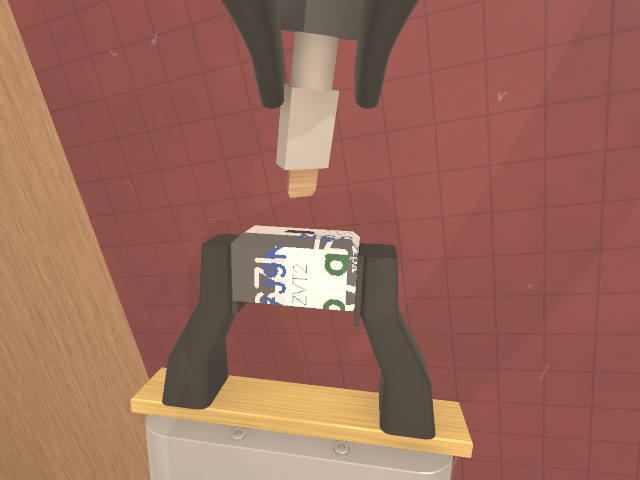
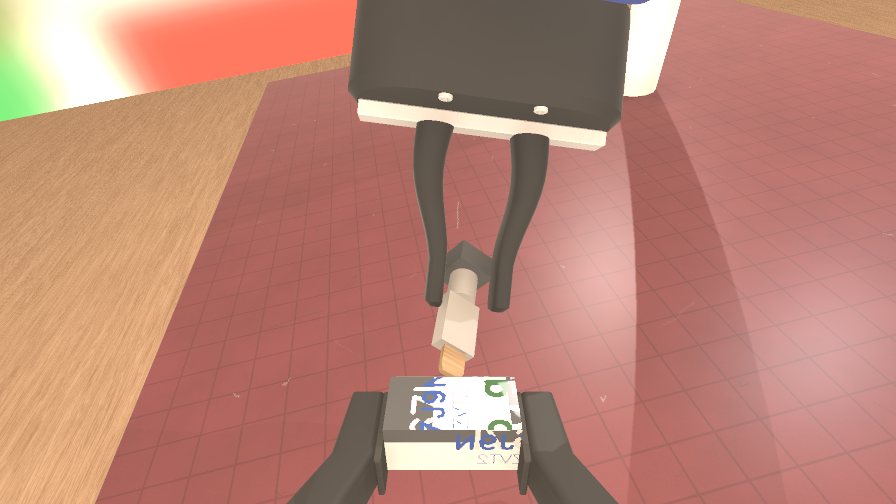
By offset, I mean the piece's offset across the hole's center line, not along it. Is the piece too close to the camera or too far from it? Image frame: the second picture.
Too far
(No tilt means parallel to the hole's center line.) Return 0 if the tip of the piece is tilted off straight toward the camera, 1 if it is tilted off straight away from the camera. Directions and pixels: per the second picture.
1
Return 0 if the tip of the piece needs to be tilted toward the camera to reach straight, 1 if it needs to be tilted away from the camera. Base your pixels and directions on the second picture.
0
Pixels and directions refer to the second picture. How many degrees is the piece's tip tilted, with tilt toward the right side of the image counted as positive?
-7°
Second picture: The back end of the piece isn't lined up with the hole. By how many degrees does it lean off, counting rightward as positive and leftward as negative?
+7°
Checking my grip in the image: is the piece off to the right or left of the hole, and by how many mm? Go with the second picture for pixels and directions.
Left, 1.1 mm
